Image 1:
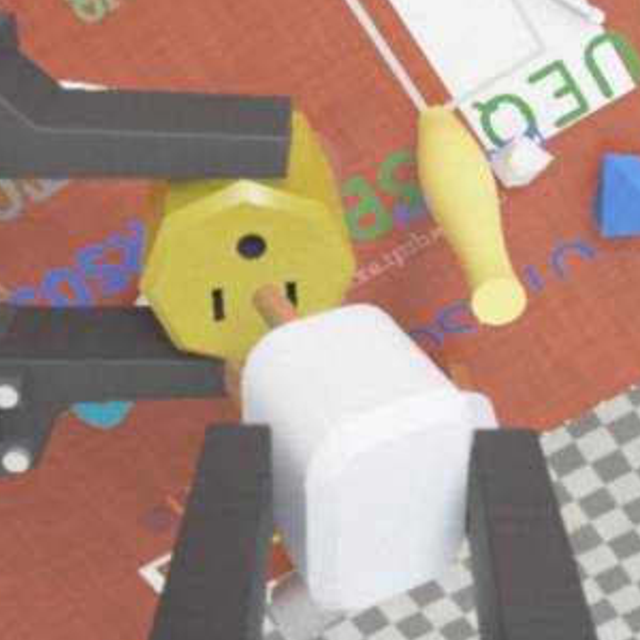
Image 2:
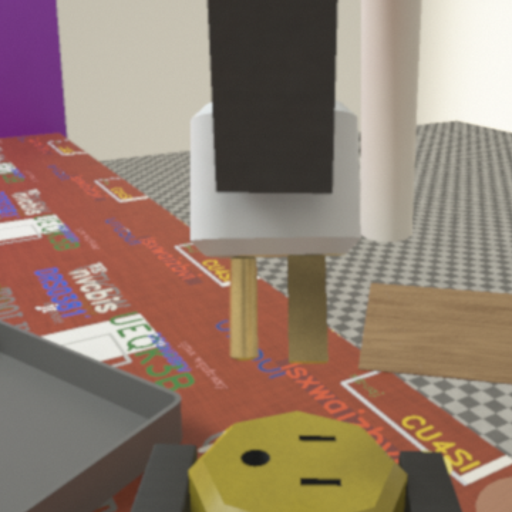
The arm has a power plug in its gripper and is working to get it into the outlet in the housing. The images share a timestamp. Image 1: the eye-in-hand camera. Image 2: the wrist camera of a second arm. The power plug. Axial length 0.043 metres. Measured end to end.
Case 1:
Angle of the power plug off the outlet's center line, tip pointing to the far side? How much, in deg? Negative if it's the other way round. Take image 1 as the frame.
1

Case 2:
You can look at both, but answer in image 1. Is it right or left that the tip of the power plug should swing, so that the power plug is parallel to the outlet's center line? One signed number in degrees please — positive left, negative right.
-19

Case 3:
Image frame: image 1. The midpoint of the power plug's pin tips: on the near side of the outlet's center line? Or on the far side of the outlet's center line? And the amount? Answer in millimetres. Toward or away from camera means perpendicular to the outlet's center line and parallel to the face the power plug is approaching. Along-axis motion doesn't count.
Near side, 2.2 mm
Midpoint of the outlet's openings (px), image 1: (253, 276)
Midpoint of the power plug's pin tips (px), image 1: (266, 329)
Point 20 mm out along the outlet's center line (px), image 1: (260, 350)
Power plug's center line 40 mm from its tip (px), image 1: (392, 499)
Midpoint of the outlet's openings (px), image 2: (289, 458)
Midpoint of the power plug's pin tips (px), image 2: (278, 358)
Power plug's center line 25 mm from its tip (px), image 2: (276, 211)
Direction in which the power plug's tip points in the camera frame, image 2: [0.02, 0.99, -0.13]
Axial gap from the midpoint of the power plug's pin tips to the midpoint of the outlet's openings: 18.0 mm
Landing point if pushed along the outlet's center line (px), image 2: (276, 454)
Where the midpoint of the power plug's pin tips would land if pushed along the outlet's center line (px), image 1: (259, 264)
